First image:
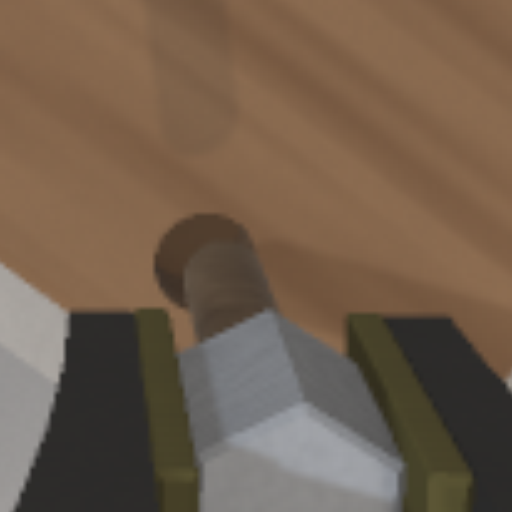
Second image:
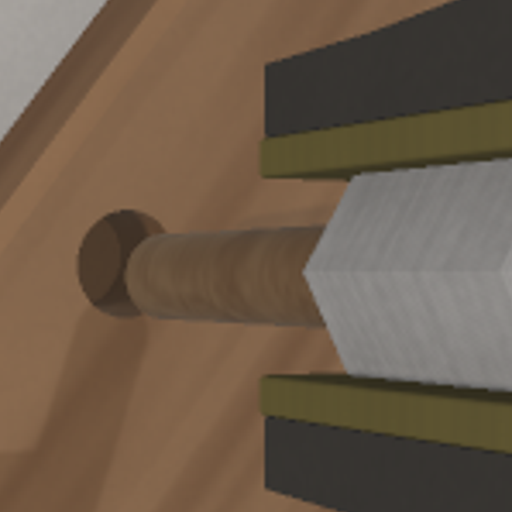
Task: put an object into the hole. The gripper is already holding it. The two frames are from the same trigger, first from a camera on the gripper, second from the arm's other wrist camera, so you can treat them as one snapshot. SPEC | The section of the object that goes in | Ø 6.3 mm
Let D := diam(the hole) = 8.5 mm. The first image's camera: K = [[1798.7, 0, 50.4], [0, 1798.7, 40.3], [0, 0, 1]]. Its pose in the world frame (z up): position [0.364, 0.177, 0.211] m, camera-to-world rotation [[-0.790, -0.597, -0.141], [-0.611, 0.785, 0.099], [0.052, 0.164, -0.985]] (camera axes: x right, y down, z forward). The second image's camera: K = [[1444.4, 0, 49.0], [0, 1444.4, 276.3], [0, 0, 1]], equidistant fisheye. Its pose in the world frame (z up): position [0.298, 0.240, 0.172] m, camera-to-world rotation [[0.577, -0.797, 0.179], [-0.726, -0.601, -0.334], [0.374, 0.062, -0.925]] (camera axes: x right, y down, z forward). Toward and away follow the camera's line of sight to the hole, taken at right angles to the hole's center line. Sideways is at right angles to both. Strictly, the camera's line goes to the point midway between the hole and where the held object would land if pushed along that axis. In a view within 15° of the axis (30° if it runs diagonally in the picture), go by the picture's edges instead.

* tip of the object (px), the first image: (223, 279)
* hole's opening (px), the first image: (205, 263)
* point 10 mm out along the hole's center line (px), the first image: (223, 301)
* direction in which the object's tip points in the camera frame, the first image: [0.01, -0.15, 0.99]
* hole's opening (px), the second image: (127, 264)
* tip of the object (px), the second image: (163, 276)
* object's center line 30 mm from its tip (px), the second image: (407, 276)
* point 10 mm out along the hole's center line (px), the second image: (186, 271)
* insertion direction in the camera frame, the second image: [-0.37, -0.06, 0.93]
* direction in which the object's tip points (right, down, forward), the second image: [-0.39, 0.00, 0.92]
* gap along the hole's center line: 6 mm
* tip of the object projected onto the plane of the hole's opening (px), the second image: (131, 272)
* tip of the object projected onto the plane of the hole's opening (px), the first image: (213, 259)
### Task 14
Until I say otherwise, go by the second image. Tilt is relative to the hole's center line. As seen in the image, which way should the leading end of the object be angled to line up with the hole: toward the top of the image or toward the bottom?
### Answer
top
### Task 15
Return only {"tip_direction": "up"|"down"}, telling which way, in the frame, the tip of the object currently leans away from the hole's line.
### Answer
{"tip_direction": "down"}
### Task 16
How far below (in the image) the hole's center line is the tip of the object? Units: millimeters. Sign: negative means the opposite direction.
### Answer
1
